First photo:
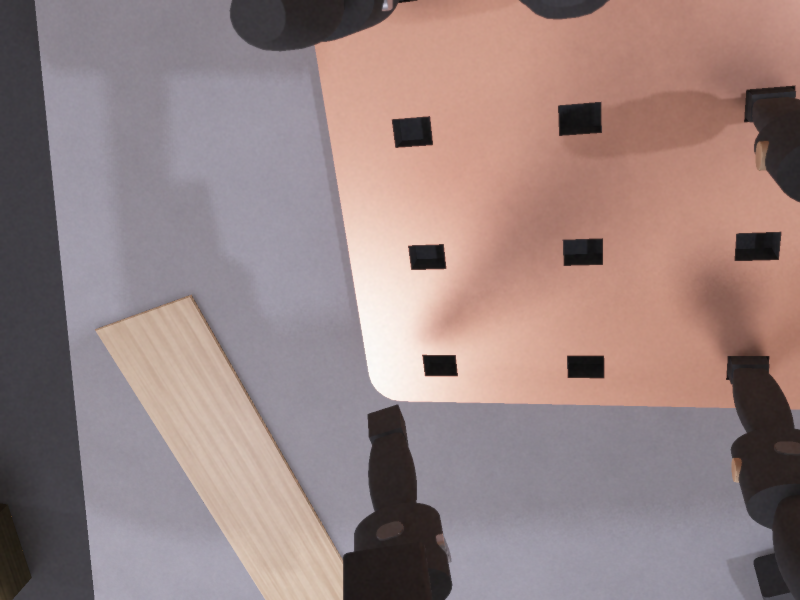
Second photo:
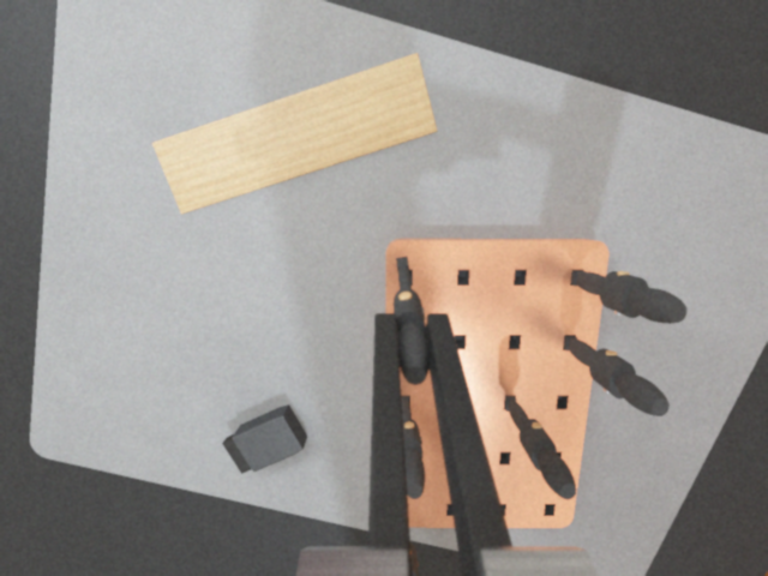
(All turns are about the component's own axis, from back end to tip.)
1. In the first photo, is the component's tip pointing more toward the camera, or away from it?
away
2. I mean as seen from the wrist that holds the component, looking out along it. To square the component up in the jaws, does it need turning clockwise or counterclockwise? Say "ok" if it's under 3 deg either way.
clockwise
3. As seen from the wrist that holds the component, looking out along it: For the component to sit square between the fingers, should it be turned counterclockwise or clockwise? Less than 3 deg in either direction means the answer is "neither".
clockwise
